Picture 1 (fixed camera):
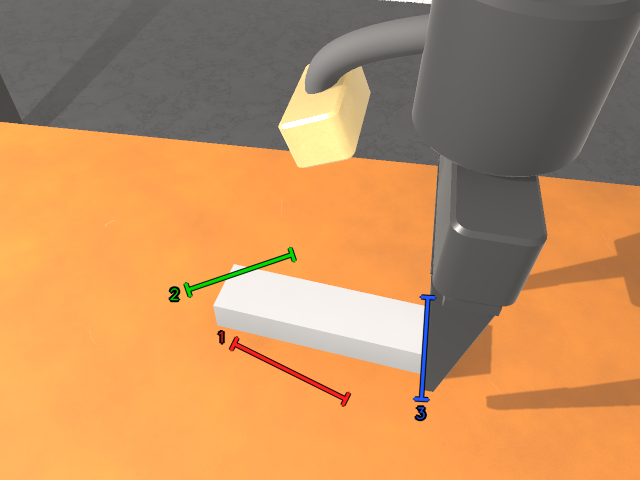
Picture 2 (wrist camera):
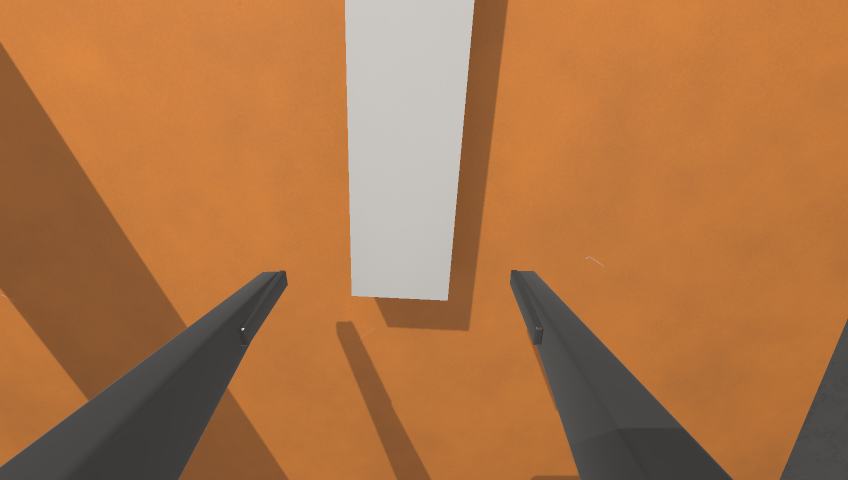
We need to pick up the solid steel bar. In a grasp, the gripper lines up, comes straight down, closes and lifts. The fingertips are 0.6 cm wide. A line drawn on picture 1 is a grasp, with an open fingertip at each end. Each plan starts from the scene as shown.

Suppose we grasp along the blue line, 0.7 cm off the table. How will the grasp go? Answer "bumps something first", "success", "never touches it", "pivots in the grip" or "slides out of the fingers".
pivots in the grip

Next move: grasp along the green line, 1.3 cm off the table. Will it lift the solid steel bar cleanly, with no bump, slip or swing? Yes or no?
No
